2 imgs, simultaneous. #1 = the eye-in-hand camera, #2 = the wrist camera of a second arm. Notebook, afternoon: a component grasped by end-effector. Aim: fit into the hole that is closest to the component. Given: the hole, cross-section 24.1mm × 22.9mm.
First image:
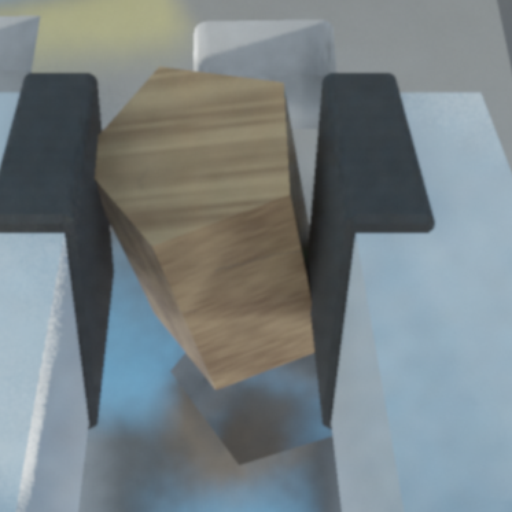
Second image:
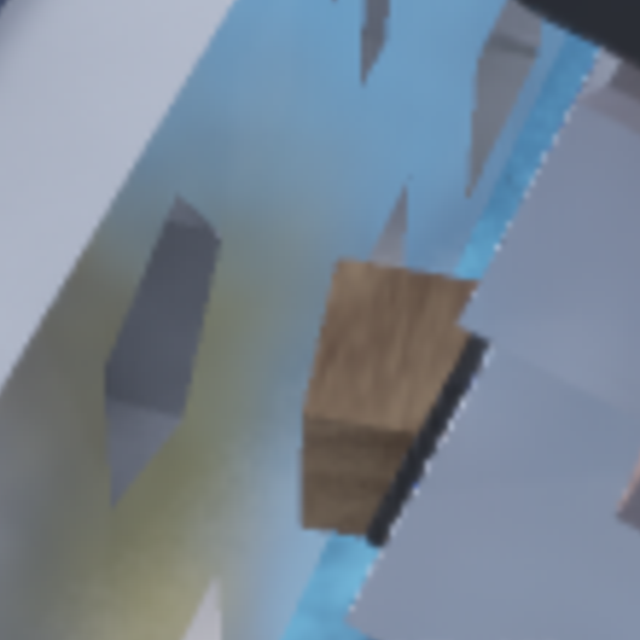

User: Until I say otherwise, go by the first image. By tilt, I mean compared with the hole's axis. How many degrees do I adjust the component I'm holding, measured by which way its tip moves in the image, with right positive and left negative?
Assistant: -8°
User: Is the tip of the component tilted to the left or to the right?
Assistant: The tip is tilted to the right.
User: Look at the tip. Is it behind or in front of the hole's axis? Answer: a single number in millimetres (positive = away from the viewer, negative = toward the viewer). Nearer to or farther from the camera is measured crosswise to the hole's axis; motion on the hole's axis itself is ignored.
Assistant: 3.0
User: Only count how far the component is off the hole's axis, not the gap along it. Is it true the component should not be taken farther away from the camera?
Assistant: Yes
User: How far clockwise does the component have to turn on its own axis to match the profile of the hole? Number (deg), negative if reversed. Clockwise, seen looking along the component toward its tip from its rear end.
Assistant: 1
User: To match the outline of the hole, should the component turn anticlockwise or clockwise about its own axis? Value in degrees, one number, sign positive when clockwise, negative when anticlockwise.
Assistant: 1
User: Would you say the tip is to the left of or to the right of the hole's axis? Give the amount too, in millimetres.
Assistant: Left, 3.2 mm
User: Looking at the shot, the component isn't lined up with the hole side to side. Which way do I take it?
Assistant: Right
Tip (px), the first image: (243, 306)
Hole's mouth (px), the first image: (270, 371)
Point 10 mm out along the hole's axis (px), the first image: (271, 336)
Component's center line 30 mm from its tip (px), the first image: (195, 158)
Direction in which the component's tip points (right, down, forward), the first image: [0.18, 0.56, 0.81]
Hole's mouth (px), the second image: (160, 345)
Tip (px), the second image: (325, 385)
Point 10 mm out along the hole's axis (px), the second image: (287, 379)
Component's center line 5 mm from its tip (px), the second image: (391, 396)
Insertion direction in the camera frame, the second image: [-0.94, -0.29, 0.20]
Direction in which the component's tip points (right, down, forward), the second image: [-0.98, -0.18, 0.13]
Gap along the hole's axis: 11.8 mm
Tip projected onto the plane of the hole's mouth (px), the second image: (177, 345)
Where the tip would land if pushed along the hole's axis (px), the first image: (244, 348)
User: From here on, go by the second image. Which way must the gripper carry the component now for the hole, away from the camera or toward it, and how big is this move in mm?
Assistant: Toward the camera, 4.4 mm.
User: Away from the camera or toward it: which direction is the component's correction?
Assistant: Toward the camera.
